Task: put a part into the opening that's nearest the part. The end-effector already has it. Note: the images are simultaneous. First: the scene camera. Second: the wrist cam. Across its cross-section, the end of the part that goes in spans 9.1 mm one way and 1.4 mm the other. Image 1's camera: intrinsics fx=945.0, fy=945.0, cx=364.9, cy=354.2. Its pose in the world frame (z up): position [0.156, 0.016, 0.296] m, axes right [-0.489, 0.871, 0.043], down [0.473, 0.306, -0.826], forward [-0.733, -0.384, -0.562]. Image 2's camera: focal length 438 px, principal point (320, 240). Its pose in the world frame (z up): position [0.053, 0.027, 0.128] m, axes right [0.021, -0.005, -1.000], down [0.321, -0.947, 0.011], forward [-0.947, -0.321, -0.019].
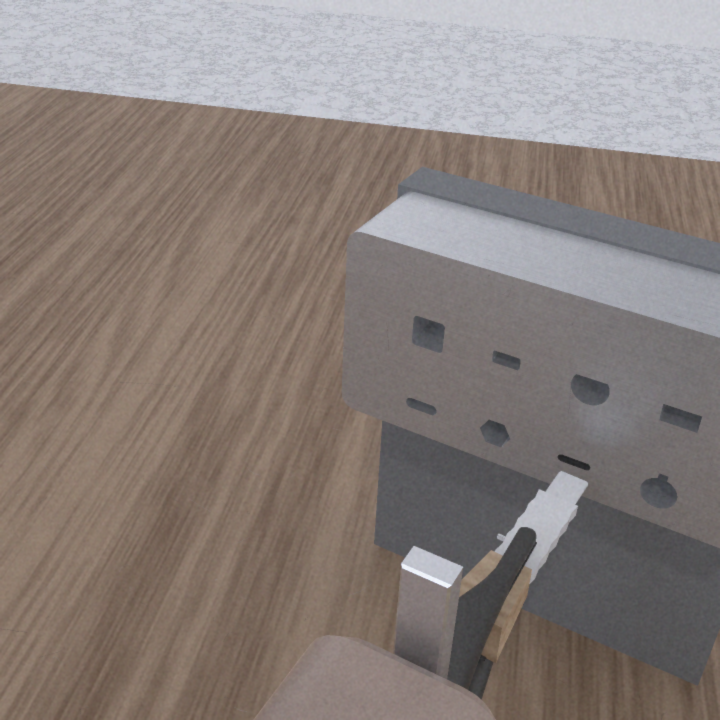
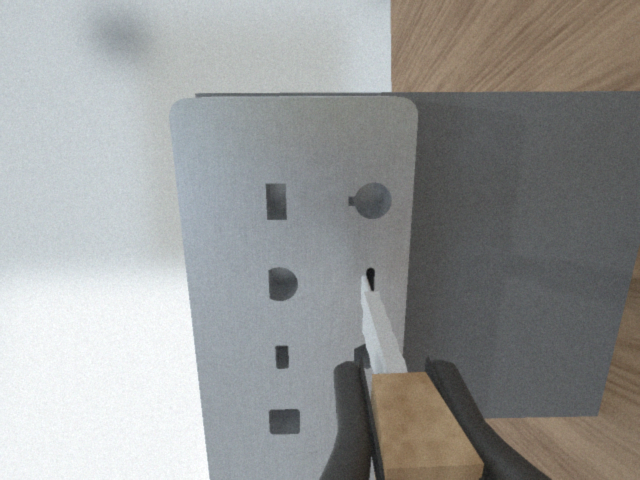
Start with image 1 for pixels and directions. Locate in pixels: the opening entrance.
(573, 462)

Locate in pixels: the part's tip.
(573, 477)

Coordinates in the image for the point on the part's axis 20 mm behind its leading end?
(545, 519)

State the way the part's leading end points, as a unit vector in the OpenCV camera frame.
[0.54, -0.48, 0.69]

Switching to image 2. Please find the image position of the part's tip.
(363, 289)

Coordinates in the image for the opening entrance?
(370, 283)

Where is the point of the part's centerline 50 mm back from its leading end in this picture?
(405, 424)

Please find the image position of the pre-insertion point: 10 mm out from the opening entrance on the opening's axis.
(374, 297)

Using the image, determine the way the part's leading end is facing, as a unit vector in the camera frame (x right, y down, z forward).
[-0.06, -0.38, 0.92]

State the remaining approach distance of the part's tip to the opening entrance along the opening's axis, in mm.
10.9 mm

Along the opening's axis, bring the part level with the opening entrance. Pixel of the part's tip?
(359, 273)

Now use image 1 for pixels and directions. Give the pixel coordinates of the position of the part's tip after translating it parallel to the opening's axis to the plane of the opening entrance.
(585, 457)

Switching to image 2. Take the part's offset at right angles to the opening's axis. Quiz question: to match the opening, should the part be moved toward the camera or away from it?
Away from it

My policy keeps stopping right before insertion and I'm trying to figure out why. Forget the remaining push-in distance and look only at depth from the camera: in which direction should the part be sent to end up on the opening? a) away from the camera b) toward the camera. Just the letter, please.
a

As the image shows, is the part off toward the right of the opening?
No

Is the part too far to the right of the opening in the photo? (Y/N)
N

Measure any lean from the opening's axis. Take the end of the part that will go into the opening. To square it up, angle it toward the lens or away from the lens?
Away from the lens

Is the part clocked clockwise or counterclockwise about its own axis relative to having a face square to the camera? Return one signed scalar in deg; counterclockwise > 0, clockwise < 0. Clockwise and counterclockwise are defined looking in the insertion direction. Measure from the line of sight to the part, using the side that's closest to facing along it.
-17
